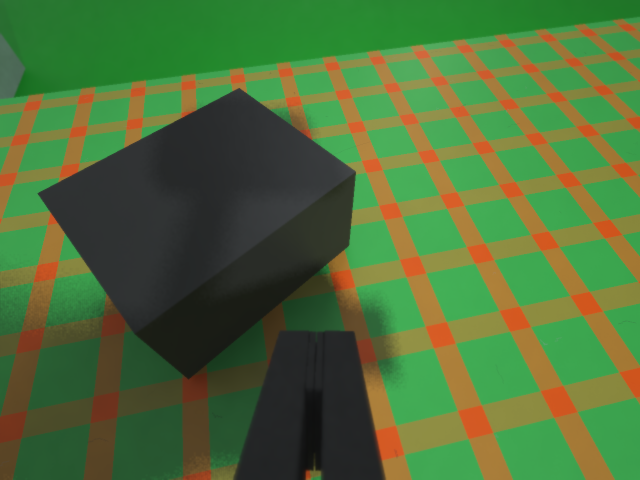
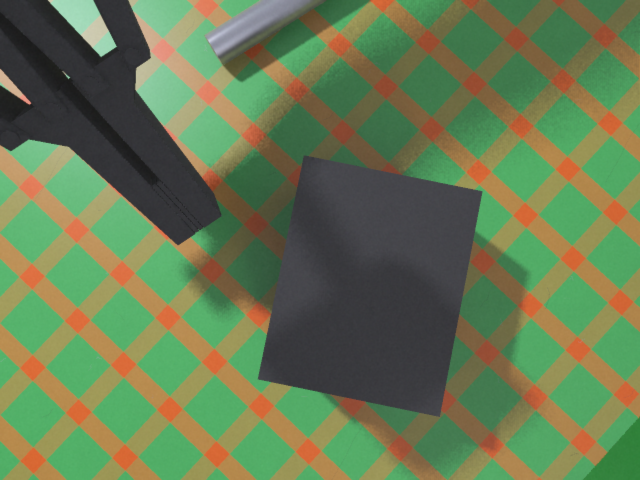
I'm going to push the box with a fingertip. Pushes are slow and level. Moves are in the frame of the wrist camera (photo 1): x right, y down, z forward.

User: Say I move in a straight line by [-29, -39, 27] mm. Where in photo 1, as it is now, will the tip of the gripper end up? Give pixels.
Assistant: [238, 235]

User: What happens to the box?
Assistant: It slides along with almost no turn.

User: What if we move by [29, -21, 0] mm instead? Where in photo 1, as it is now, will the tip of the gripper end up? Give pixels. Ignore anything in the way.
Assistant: [415, 293]

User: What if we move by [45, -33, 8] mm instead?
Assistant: [459, 252]

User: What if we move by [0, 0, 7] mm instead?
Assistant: [316, 357]

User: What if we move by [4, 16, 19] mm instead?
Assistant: [328, 392]
